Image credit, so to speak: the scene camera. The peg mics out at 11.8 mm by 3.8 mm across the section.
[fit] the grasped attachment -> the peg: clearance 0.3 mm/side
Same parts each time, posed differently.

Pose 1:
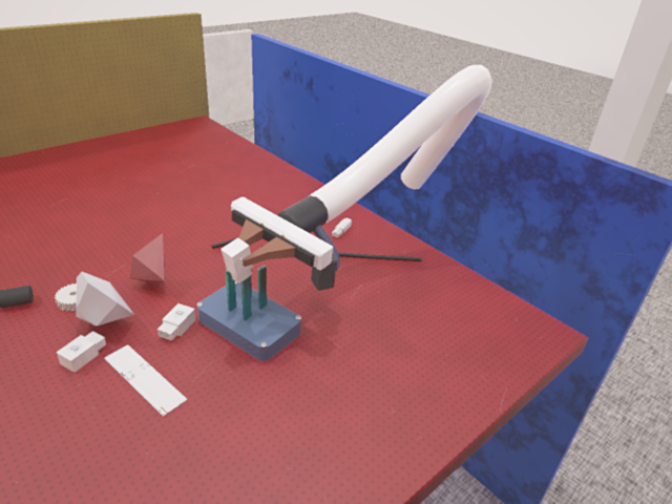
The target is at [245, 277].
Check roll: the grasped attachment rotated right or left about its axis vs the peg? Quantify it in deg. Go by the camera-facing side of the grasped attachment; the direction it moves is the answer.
7° left
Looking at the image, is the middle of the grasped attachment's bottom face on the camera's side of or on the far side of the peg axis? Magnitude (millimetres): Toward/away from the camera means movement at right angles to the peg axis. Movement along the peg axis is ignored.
3 mm to the camera's side
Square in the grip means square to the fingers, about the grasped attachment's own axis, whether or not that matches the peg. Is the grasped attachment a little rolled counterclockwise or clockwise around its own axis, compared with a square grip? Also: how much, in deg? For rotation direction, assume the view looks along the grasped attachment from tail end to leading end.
6° clockwise

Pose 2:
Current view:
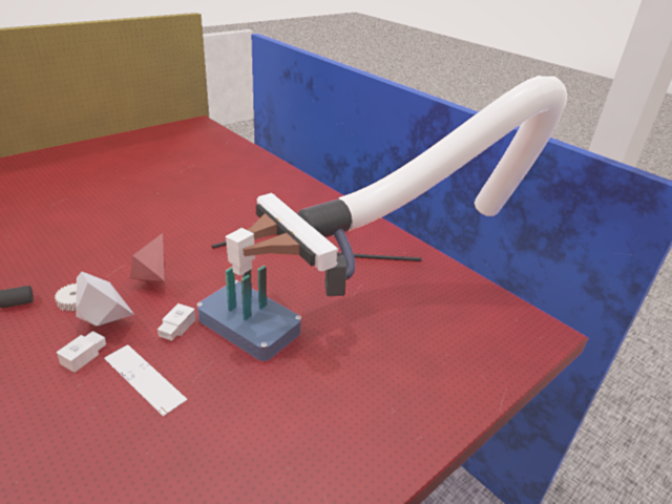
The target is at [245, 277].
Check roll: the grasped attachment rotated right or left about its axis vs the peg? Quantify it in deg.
1° left
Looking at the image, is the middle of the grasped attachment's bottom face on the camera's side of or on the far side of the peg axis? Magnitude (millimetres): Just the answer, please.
3 mm to the camera's side
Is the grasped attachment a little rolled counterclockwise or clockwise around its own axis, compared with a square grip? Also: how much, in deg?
17° counterclockwise

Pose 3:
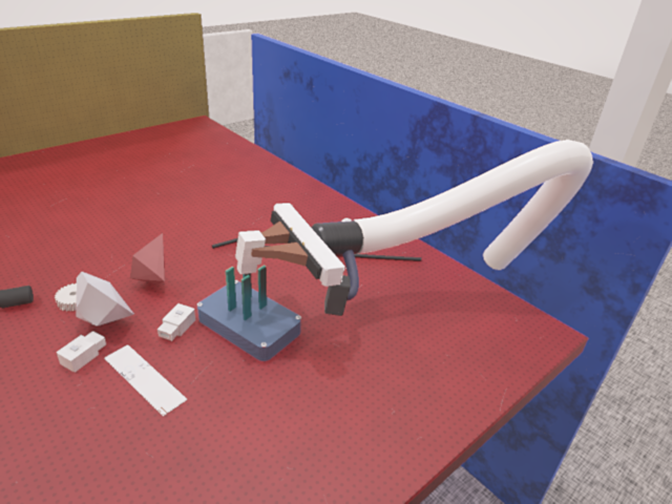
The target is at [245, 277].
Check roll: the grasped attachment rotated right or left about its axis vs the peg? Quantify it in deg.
24° left
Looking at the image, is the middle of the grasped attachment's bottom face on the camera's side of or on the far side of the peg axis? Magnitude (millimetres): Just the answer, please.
4 mm to the camera's side
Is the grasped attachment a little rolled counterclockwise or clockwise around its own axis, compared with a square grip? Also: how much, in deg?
0°

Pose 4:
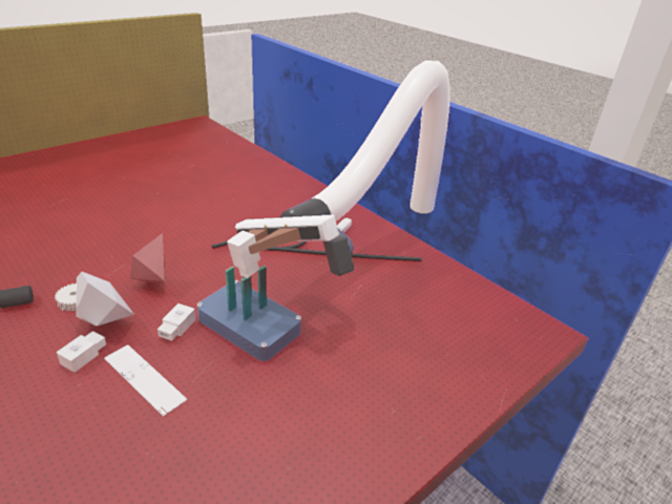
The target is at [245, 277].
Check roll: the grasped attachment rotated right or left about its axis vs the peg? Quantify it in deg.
1° left
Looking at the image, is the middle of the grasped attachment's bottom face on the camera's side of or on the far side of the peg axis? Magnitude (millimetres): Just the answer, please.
6 mm to the camera's side
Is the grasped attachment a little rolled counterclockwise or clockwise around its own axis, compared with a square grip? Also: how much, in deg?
7° clockwise

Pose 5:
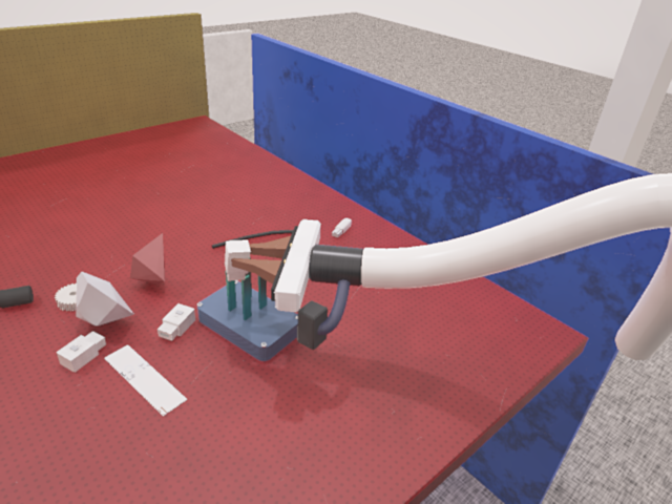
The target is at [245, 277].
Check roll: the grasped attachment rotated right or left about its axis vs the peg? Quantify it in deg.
36° left
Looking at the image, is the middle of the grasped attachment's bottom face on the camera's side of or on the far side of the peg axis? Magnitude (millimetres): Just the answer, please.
2 mm to the camera's side
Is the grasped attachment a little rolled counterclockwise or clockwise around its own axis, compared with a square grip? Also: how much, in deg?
25° counterclockwise
